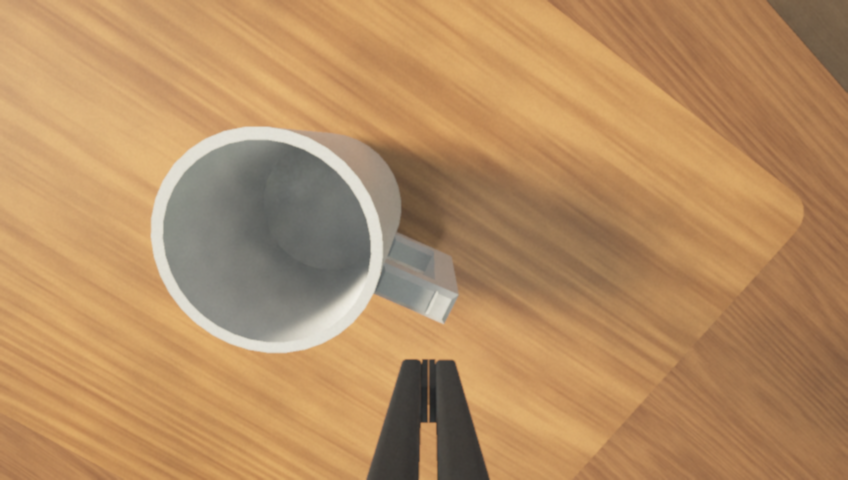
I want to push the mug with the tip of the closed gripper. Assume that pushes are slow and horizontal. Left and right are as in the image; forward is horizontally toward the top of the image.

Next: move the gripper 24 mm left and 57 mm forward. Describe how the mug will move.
It slides, and turns counterclockwise by about 35° (seen from above).

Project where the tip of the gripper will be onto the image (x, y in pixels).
[354, 215]

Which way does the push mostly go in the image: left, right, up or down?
up

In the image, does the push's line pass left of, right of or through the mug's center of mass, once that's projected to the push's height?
Right of it
